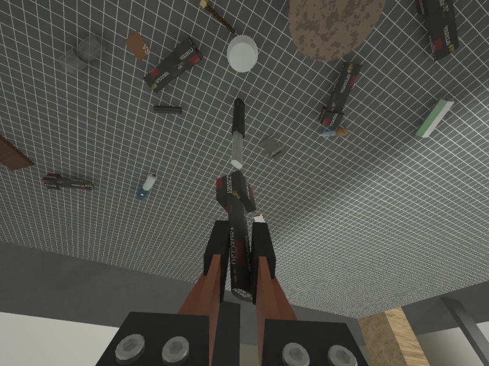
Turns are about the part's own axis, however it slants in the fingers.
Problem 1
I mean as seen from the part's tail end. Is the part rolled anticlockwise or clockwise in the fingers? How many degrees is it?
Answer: 27° anticlockwise
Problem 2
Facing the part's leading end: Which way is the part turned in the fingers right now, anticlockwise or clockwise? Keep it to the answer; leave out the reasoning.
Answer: clockwise
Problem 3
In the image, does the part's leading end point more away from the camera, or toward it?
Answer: away
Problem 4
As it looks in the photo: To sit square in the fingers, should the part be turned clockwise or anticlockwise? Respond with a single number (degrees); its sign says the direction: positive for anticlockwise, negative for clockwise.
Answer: -27
